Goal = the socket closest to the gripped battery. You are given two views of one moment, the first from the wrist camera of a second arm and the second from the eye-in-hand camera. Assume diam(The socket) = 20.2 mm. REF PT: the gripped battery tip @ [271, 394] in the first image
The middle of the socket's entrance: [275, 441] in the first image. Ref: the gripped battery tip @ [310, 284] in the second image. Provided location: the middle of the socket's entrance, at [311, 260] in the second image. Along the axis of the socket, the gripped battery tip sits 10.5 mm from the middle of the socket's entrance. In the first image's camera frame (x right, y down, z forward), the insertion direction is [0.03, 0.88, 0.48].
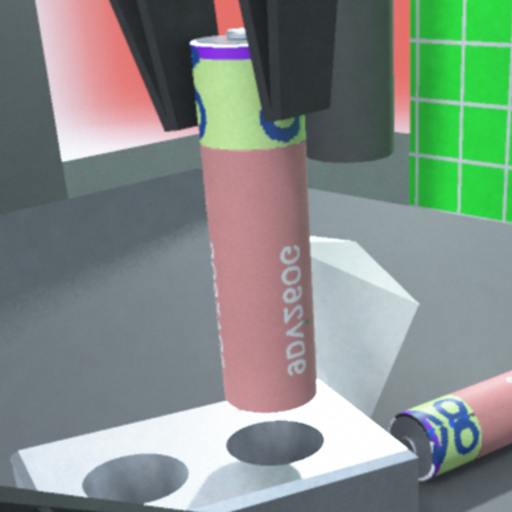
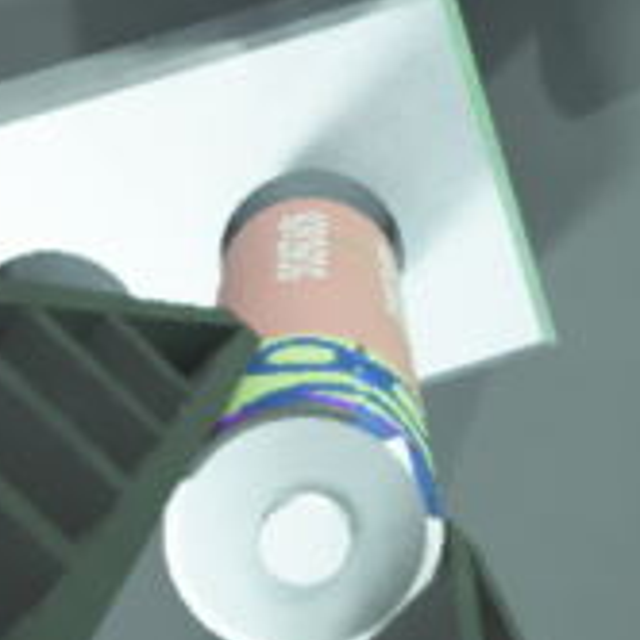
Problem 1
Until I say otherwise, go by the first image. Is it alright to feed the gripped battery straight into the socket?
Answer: Yes. It's lined up and straight, so slide it straight in.

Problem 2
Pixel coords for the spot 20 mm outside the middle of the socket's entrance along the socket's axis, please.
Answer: [268, 350]

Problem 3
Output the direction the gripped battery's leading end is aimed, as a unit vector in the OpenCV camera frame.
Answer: [0.03, 0.88, 0.48]

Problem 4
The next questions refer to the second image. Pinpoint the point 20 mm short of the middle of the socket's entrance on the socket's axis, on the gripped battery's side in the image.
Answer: [310, 310]

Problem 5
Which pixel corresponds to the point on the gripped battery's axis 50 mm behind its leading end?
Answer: [306, 455]

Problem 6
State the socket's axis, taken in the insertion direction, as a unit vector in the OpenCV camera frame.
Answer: [-0.10, -0.21, 0.97]

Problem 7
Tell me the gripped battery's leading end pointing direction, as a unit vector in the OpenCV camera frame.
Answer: [-0.10, -0.21, 0.97]

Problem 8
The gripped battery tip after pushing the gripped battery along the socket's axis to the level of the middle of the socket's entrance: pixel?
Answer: [310, 259]

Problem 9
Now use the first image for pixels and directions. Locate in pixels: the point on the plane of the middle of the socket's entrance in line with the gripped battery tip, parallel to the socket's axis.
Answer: [274, 441]
